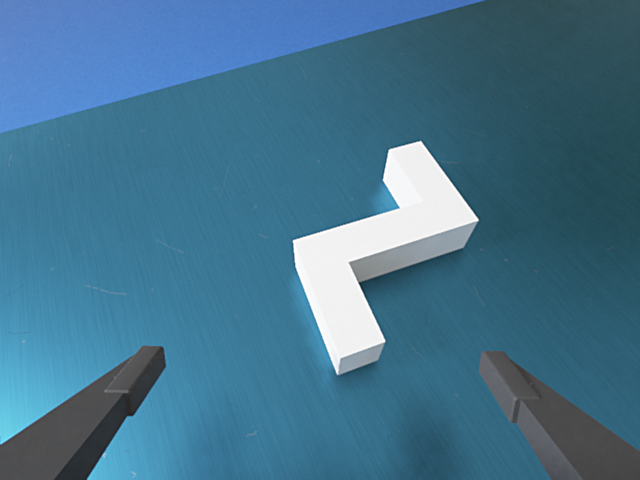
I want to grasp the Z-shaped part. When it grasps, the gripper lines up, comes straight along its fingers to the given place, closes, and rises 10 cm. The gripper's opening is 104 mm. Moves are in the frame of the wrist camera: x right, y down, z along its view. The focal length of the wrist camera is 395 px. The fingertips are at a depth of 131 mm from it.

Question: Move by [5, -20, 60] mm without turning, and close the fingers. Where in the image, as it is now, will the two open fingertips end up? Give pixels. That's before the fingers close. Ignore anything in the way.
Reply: [223, 278] and [439, 281]

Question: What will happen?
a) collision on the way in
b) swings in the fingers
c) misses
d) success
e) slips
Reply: d

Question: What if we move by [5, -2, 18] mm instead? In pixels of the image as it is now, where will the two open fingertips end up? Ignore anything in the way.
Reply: [197, 337] and [473, 341]

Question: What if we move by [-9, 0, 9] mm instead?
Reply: [149, 349] and [444, 354]

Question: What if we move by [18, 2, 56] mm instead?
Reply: [249, 325] and [469, 328]
